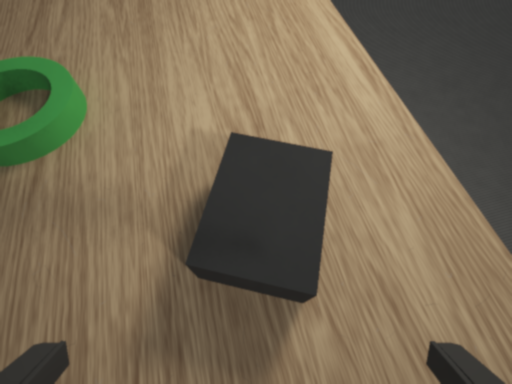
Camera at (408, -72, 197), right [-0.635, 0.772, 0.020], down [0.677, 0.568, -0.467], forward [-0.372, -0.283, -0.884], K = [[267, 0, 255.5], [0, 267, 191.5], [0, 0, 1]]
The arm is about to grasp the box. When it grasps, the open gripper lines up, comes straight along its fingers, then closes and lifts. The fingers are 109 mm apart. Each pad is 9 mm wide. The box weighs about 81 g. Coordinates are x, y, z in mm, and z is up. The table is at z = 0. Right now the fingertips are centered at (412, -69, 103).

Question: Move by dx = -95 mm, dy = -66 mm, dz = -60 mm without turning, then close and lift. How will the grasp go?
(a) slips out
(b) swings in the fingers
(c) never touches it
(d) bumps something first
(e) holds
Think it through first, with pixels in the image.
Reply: Open fingertips: (187, 155) and (342, 157)
Their height above the table: 43 mm
Way in: clear.
The fingers overlap it by 5 mm from their tips.
Width at the pads: 76 mm
Once gripped, the pads press on it about 10° from head-on.
Weight: about 81 g
Center of mass: (265, 214)
The pads can hold that.
Answer: e
